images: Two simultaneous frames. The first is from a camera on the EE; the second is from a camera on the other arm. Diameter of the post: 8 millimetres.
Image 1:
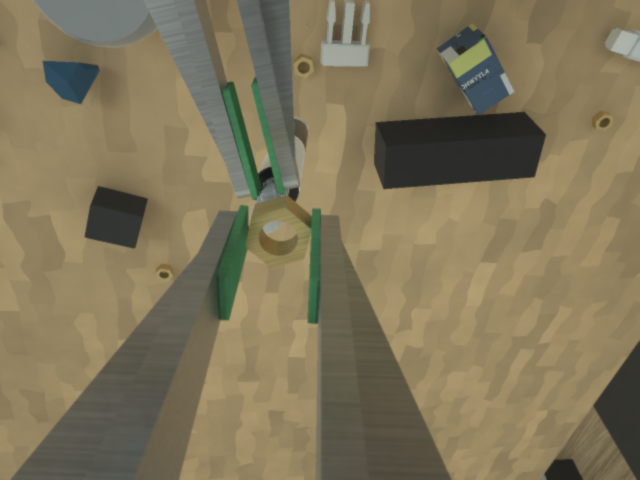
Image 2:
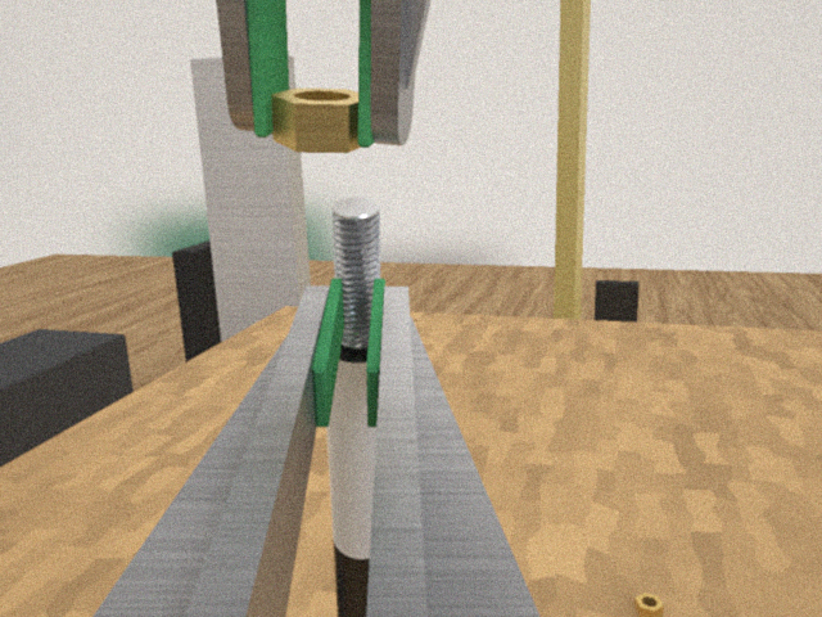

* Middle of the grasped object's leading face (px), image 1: (280, 224)
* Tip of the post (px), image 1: (266, 218)
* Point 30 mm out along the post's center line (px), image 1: (250, 269)
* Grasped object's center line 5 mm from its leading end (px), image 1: (278, 234)
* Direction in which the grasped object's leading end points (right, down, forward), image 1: [0.00, -0.46, 0.89]
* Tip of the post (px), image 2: (356, 206)
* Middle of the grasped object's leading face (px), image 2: (323, 142)
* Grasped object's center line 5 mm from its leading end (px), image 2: (322, 108)
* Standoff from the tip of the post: 11.0 mm
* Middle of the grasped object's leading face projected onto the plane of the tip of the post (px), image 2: (326, 209)
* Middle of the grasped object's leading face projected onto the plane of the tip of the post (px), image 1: (283, 209)
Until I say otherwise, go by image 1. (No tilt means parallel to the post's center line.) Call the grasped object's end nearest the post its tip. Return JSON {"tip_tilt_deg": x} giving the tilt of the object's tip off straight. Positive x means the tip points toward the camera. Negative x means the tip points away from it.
{"tip_tilt_deg": 6}
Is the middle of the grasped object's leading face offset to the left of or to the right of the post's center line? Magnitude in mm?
Right, 3.5 mm
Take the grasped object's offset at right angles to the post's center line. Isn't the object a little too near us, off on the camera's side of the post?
Yes
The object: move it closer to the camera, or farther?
Farther
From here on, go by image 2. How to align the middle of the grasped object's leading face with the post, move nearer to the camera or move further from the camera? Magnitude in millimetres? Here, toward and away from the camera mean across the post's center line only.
Further, 1.1 mm
